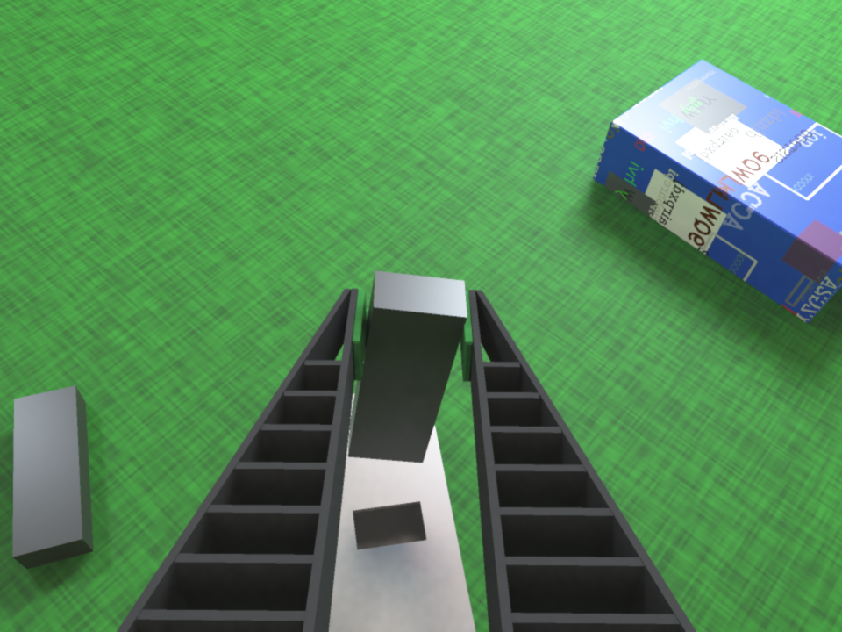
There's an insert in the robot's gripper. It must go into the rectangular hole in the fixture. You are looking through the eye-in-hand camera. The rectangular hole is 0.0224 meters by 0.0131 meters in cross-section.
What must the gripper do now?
Swing the insert's tail end 6° left and 8° toward the camera, pivoting on its leading end. Roll it 10° counterclockwise, as seen from its tail end. Shift the insert 2 mm right and 9 mm toward the camera. Then slide it straight in.

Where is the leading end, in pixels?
(385, 442)

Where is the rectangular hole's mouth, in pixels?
(389, 525)

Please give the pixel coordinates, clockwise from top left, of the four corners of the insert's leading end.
(350, 421), (422, 428), (422, 463), (347, 456)

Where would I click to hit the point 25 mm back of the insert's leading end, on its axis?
(398, 388)

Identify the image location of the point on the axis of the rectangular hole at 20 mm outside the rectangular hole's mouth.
(390, 500)

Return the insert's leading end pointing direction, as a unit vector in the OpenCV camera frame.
[-0.16, 0.69, 0.71]

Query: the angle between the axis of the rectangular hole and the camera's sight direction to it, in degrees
21°

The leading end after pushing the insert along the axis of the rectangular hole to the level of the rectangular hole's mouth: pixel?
(384, 497)

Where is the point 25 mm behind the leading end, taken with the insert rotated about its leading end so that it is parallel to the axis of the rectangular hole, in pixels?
(387, 398)

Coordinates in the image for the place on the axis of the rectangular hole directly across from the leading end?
(391, 472)
